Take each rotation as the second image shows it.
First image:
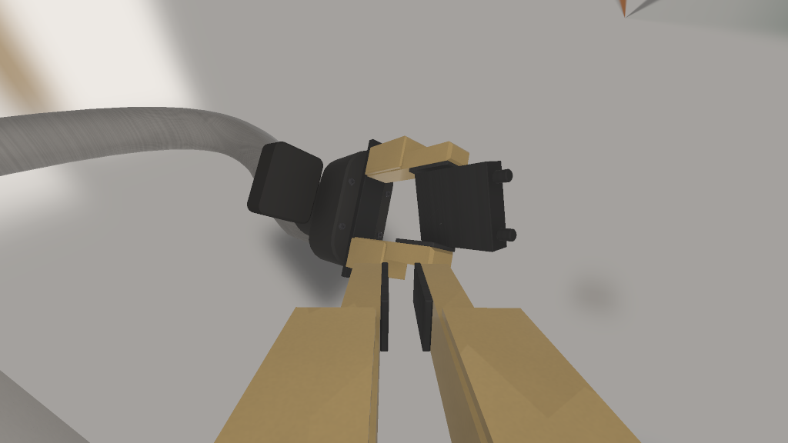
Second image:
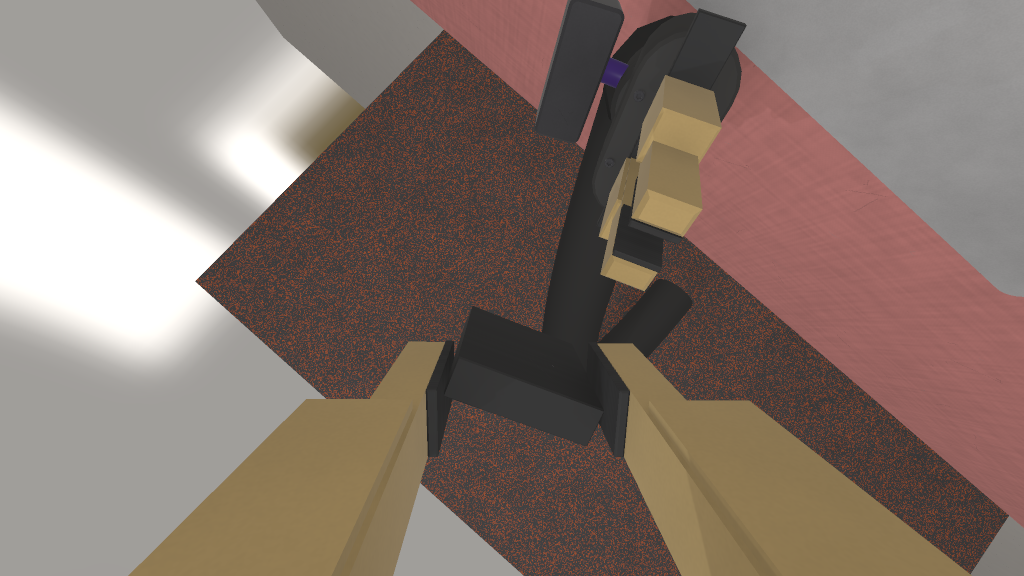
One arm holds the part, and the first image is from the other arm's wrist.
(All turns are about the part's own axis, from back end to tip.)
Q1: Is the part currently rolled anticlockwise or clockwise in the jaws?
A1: Clockwise
